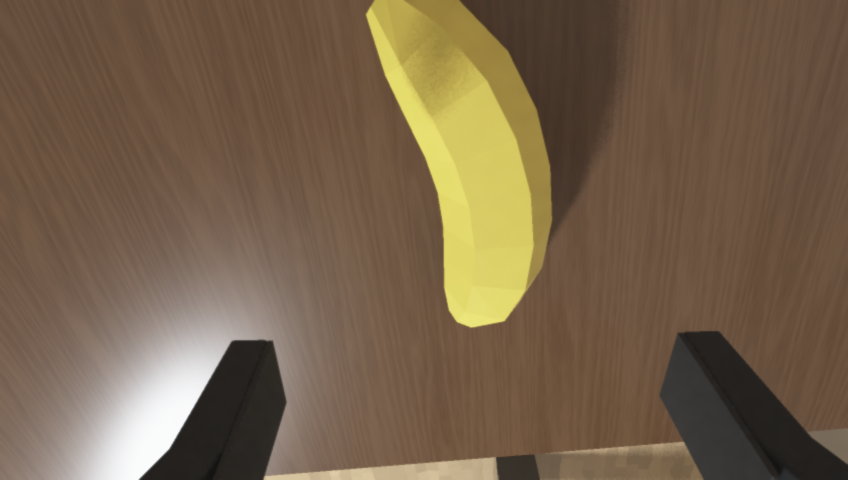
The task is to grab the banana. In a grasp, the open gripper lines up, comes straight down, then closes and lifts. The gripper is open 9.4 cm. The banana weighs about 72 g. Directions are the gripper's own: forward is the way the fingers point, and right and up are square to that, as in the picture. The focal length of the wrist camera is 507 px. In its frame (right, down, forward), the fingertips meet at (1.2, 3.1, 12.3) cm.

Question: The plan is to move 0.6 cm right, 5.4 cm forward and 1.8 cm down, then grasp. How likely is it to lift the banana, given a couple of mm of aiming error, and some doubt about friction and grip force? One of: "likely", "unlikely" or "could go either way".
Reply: could go either way

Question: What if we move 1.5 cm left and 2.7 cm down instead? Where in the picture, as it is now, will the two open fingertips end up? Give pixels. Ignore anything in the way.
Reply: (240, 446) and (587, 440)

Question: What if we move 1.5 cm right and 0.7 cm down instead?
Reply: (346, 390) and (724, 383)

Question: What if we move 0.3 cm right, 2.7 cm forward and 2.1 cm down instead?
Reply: (321, 359) and (625, 354)

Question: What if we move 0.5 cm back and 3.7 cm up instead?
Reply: (244, 252) and (718, 242)

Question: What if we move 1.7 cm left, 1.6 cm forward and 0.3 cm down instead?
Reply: (234, 338) and (577, 332)
